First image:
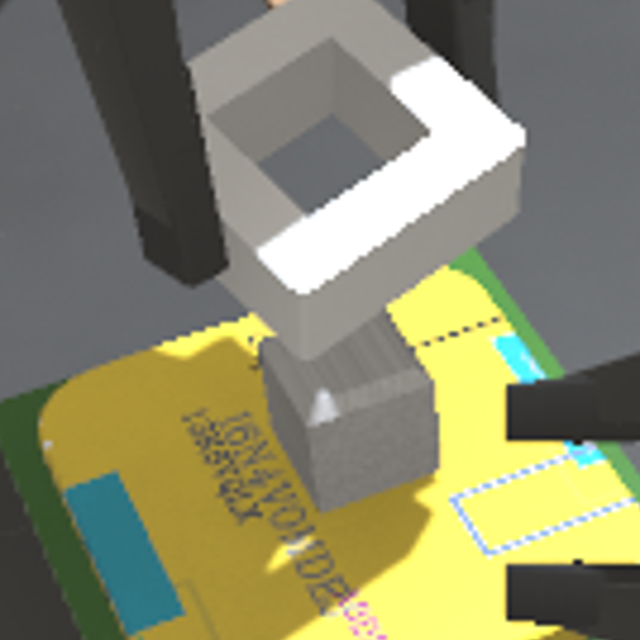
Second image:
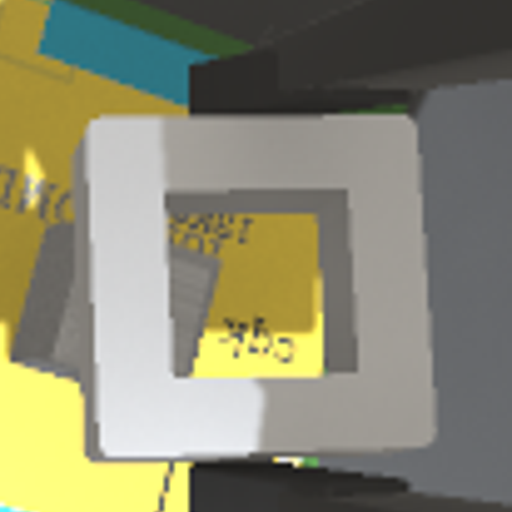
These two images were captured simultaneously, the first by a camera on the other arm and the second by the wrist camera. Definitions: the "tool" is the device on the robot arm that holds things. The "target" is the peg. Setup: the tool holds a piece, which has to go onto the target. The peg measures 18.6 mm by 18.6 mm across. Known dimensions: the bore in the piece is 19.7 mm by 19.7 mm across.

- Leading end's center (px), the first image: [323, 199]
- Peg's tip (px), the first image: [343, 351]
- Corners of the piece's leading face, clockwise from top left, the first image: [124, 186], [340, 46], [523, 212], [304, 366]
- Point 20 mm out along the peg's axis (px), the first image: [329, 238]
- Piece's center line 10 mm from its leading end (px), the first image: [321, 149]
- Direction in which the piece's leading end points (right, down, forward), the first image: [-0.03, 0.48, 0.88]
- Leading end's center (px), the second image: [235, 301]
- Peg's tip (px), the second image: [144, 308]
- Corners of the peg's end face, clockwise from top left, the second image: [106, 235], [211, 270], [182, 382], [75, 348]
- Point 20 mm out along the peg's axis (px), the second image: [209, 302]
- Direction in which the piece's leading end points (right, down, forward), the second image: [-0.14, 0.14, 0.98]
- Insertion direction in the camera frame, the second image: [-0.37, 0.05, 0.93]
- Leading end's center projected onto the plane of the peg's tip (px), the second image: [147, 310]
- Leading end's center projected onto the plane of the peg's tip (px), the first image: [342, 349]

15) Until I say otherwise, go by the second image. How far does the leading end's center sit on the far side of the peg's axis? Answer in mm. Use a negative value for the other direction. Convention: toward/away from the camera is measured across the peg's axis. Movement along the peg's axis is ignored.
0

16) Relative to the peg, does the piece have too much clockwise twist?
No.

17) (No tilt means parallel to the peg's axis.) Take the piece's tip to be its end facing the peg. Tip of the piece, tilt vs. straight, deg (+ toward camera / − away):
-13°

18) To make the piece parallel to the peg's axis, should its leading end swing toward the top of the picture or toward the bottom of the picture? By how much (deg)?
Up, 7°
